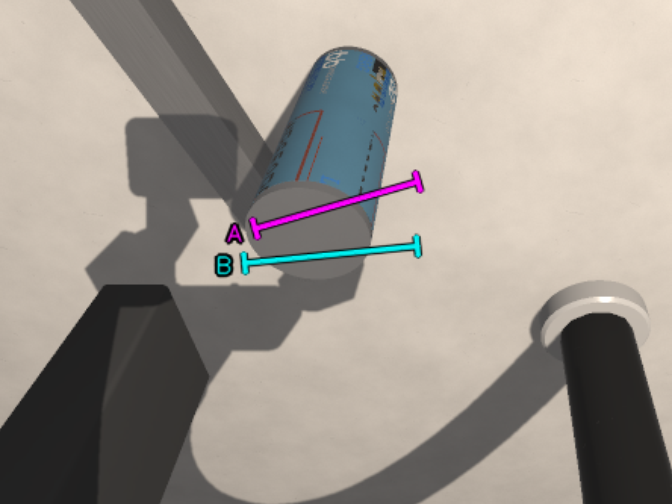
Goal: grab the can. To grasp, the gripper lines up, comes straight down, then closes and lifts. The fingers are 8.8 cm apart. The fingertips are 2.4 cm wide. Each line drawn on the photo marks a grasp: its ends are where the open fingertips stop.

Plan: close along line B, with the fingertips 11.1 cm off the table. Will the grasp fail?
Yes
